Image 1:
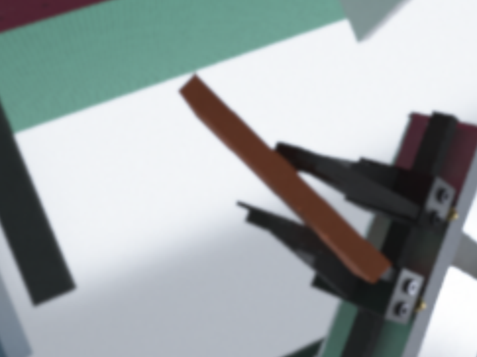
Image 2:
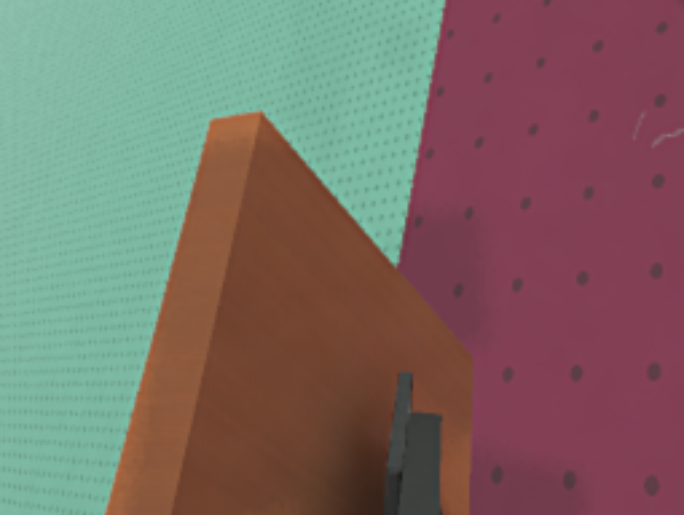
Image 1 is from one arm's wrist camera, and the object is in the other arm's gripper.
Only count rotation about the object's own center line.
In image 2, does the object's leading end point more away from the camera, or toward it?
Away

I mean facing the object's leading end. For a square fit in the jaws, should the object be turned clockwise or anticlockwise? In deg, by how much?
Anticlockwise, 23 deg

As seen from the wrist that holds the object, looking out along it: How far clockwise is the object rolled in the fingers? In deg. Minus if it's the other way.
-23

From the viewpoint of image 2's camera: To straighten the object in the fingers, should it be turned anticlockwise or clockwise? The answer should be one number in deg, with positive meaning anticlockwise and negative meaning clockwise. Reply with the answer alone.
-23

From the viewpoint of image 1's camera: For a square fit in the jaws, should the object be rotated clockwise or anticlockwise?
Anticlockwise
